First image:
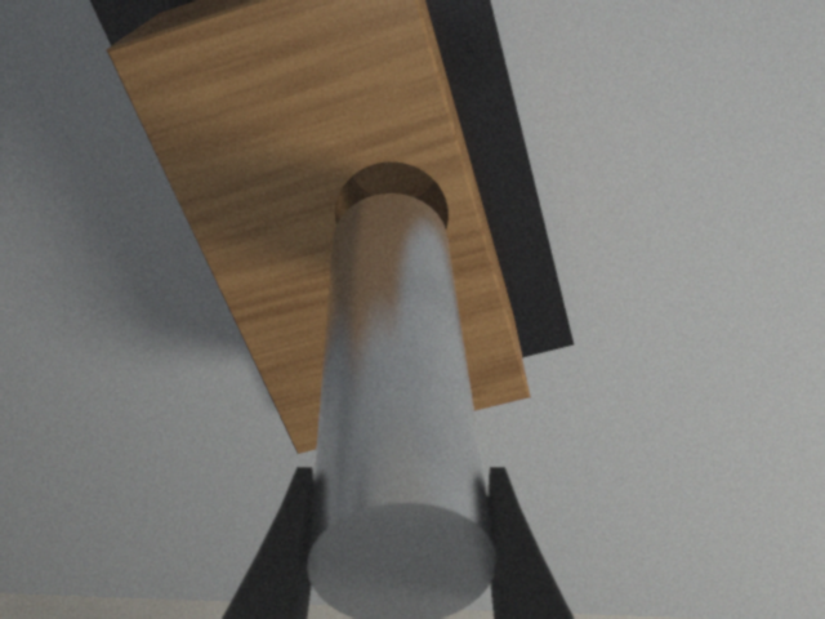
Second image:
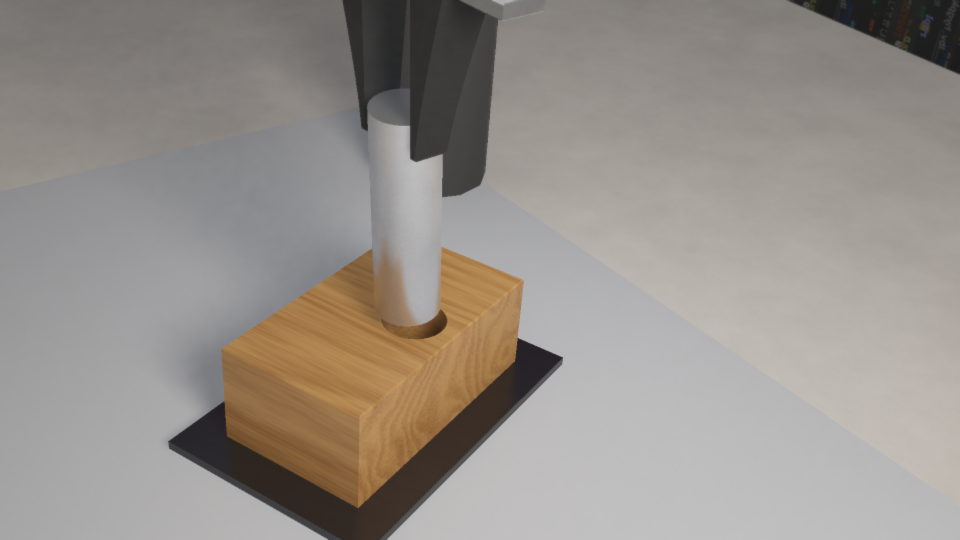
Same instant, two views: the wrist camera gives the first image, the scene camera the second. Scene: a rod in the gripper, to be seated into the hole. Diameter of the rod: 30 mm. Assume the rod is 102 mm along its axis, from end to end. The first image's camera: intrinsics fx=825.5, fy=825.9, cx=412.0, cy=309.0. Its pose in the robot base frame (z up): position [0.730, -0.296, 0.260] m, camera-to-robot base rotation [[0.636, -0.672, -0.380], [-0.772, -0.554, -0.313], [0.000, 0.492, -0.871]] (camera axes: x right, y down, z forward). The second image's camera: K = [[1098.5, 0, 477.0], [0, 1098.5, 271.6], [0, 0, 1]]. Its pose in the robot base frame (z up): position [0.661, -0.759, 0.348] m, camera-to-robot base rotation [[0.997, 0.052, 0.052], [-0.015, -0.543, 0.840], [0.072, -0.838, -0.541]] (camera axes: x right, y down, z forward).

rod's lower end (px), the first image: [390, 245]
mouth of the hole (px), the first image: [391, 216]
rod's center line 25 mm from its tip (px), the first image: [392, 299]
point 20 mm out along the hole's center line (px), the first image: [390, 248]
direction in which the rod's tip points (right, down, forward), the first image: [-0.04, -0.57, 0.82]
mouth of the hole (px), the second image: [414, 319]
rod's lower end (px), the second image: [407, 304]
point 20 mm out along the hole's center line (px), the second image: [416, 283]
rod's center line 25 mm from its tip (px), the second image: [407, 260]
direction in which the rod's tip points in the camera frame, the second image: [-0.03, 0.79, 0.61]
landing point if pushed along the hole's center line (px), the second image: [406, 322]
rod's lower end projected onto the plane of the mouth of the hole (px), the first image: [391, 230]
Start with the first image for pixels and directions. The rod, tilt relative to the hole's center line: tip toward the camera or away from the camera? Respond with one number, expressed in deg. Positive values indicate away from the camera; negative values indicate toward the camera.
-5.0
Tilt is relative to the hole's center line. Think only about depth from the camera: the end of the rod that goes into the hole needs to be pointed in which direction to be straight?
Away from the camera
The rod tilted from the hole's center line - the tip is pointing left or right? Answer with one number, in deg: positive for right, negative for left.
-2.7
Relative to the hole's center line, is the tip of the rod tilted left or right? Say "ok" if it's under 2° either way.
left
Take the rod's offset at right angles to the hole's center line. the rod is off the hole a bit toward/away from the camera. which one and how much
away, 4 mm
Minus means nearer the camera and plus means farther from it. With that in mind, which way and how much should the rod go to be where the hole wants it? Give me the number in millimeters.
-4 mm
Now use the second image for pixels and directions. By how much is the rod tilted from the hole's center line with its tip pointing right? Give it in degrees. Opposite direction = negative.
2.5
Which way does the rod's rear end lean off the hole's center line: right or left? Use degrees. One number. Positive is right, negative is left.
-2.5
